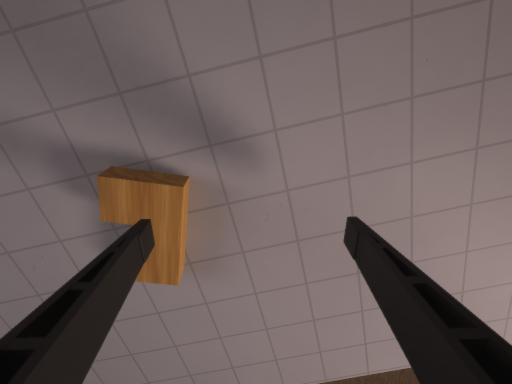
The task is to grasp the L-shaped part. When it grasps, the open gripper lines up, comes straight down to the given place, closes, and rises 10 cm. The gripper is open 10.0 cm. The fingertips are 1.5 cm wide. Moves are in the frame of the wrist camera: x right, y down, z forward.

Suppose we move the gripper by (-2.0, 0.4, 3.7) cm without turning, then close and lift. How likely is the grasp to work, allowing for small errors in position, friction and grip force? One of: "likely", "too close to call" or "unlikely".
too close to call

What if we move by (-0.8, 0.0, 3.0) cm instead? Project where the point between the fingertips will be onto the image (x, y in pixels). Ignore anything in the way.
(238, 223)

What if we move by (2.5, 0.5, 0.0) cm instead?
(298, 240)
